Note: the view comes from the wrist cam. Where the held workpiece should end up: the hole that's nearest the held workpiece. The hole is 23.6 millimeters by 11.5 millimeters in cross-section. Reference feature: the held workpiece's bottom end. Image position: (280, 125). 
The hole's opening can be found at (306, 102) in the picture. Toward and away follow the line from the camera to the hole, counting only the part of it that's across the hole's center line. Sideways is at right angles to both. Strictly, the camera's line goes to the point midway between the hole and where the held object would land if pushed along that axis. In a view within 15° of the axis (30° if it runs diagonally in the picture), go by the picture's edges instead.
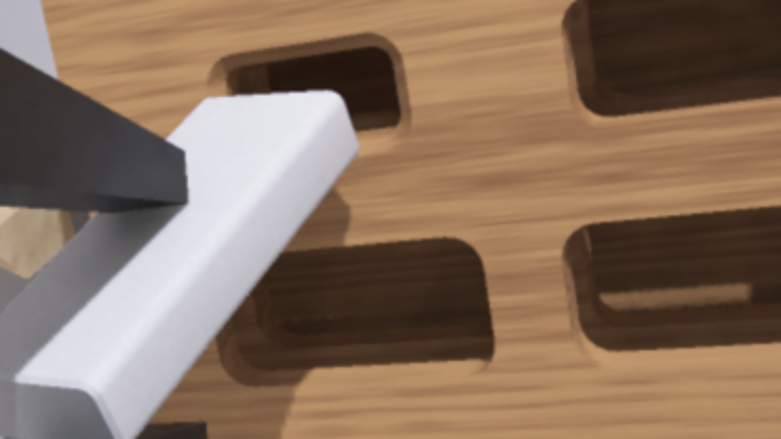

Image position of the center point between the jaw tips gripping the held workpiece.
(163, 316)
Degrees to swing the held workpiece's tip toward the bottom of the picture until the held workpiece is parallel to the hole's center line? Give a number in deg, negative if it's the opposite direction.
12
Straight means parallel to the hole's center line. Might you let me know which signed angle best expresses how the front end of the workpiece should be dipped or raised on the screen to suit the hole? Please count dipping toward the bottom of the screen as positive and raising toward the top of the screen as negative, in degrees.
+12°
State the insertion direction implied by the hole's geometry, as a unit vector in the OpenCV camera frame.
[0.37, -0.33, 0.87]
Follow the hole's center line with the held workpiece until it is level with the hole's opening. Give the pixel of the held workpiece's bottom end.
(293, 117)
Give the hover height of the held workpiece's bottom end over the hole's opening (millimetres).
5.0
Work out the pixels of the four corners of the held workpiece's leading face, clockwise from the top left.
(204, 100), (339, 92), (359, 151), (226, 155)
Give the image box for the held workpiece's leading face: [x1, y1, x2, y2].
[204, 92, 359, 155]
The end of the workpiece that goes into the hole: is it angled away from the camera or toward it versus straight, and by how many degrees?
Toward the camera, 20°
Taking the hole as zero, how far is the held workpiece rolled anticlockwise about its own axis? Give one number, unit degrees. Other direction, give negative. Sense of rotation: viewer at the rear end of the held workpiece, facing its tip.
0
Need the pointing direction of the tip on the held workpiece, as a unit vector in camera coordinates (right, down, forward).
[0.48, -0.62, 0.61]
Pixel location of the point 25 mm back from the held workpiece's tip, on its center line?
(181, 239)
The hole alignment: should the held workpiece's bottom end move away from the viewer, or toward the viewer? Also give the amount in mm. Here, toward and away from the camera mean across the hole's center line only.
2.7 mm toward
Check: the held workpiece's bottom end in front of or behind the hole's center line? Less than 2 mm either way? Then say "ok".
Behind
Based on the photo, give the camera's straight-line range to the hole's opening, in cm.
18.2 cm
